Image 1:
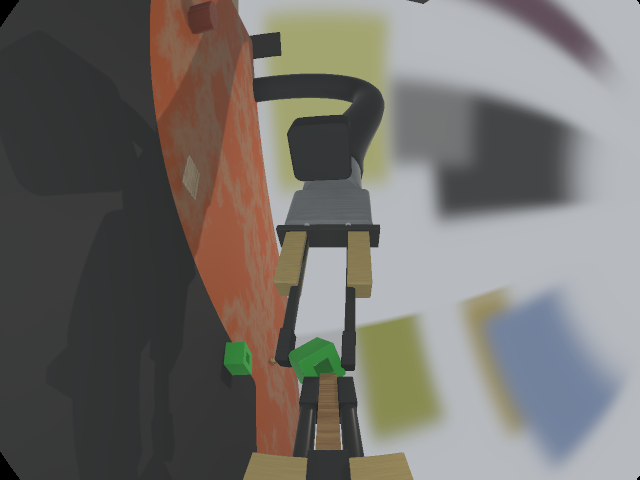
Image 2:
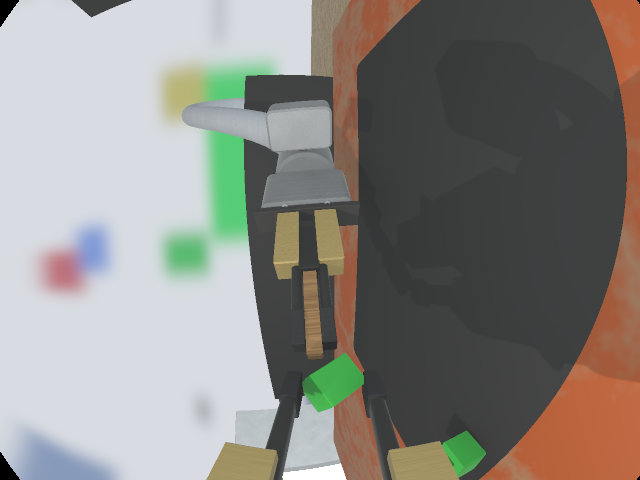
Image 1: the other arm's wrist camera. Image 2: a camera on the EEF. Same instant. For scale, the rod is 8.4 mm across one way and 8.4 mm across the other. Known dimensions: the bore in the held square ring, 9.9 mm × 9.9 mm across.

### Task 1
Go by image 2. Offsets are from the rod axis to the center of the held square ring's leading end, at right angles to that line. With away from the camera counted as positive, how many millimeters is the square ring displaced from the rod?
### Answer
-1.7 mm

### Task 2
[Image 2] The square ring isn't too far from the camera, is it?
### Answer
No, it isn't.

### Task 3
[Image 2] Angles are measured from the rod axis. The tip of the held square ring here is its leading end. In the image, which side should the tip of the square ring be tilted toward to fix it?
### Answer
Right

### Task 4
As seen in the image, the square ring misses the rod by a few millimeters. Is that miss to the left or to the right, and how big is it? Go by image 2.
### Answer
To the right, 2.4 mm

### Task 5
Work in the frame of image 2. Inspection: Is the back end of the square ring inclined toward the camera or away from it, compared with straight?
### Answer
The back end is inclined 10° away from the camera.
